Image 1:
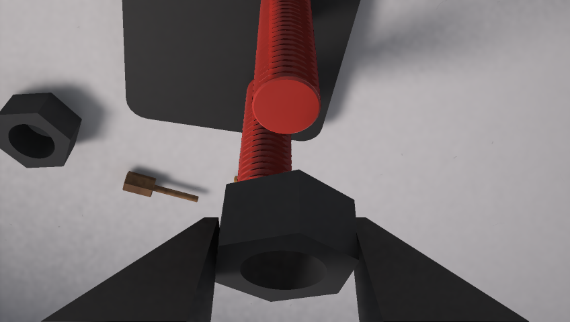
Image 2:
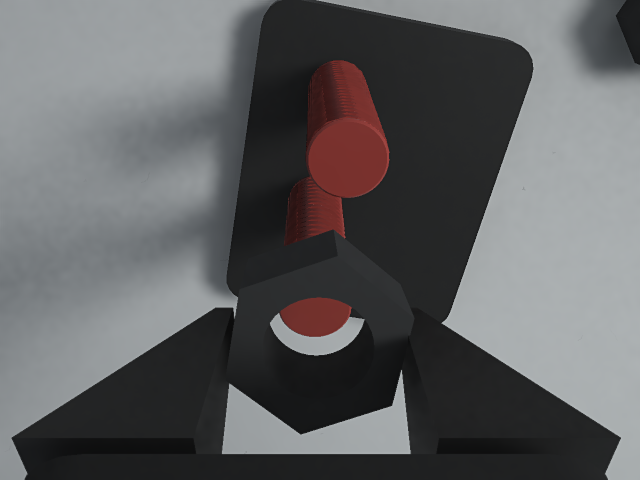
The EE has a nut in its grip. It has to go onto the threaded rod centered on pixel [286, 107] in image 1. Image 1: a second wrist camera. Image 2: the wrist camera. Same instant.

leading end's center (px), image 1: (284, 211)
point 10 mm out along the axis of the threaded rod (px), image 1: (286, 125)
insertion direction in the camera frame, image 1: [0.00, -0.65, 0.76]
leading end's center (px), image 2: (316, 311)
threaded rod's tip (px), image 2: (314, 308)
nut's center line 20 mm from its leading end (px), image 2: (318, 348)
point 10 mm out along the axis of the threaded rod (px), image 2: (314, 327)
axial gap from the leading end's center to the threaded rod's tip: 29.6 mm
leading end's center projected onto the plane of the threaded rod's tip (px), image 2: (316, 255)
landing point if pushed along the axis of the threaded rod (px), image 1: (284, 151)
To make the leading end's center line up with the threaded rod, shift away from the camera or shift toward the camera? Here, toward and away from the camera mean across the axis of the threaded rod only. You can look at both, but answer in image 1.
toward
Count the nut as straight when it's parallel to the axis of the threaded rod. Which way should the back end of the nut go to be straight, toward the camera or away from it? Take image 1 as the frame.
Toward the camera, by 9.9°.
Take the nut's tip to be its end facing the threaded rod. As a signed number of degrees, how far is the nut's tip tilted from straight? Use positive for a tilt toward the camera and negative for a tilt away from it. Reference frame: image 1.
+9.9°
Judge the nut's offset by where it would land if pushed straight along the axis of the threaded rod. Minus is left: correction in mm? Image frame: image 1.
0.6 mm
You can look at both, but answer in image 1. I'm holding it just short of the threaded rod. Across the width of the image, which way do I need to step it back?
To the right.
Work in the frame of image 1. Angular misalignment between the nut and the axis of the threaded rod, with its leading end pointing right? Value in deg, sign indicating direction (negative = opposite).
+1.0
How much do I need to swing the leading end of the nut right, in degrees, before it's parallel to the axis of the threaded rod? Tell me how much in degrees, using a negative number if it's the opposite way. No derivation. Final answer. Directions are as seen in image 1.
-1.0
